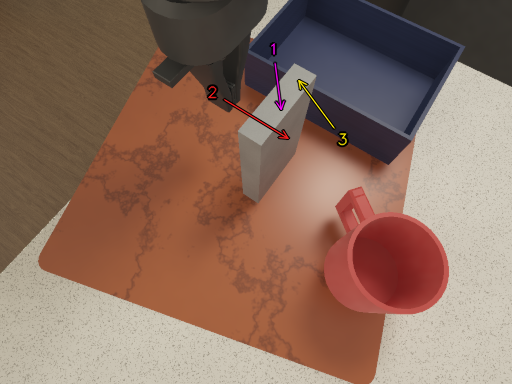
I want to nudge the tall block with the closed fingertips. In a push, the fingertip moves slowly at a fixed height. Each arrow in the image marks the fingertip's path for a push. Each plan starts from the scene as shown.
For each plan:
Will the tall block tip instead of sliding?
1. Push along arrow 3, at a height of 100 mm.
Yes
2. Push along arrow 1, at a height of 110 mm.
Yes
